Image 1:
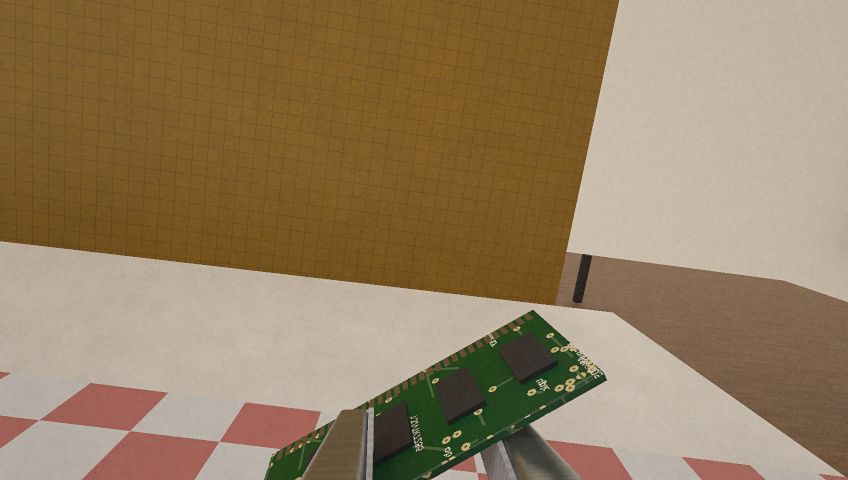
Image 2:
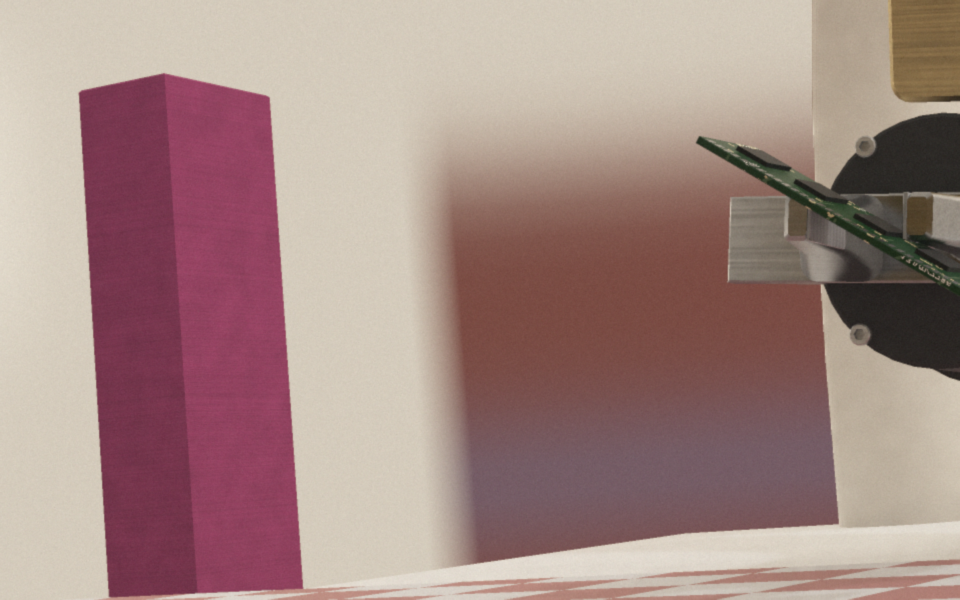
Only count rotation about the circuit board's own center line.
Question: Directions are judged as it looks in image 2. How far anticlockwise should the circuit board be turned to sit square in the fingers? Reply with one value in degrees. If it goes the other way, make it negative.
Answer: 30
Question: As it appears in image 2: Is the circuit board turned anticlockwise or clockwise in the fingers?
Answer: clockwise
